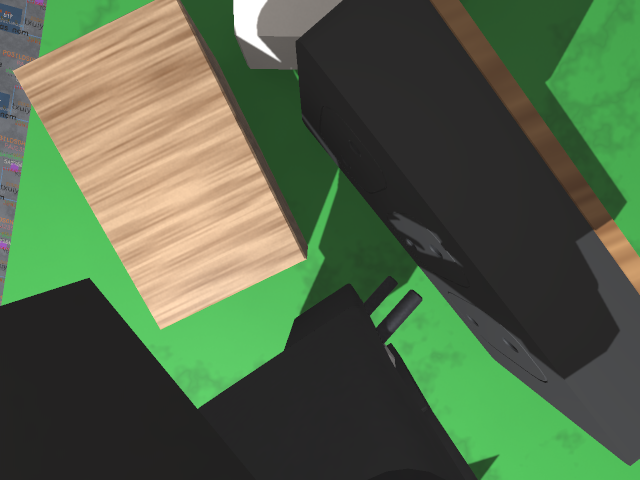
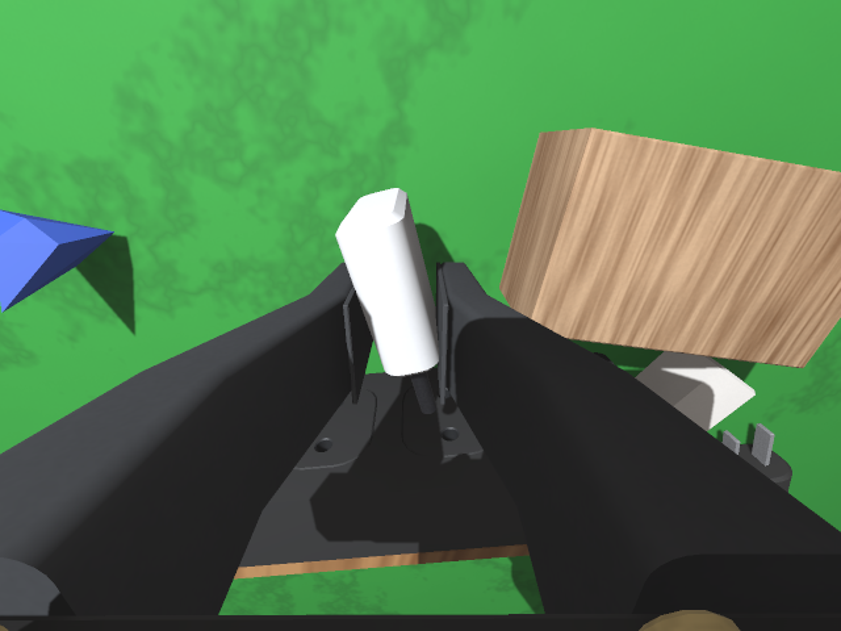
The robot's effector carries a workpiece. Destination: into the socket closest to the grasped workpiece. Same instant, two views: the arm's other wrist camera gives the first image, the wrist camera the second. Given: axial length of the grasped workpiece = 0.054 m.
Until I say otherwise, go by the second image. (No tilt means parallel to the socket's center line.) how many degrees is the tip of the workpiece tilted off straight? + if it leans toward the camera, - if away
-2.6°
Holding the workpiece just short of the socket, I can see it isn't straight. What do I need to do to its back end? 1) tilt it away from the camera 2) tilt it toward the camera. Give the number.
1
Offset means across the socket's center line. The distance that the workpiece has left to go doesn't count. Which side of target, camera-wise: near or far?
Near.
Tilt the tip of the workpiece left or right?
Left
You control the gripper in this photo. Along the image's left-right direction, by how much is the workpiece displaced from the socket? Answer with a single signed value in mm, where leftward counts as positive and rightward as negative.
+5 mm
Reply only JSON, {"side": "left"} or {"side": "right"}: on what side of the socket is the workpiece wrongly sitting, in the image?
{"side": "left"}
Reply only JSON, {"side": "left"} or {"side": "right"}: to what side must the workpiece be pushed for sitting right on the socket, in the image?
{"side": "right"}
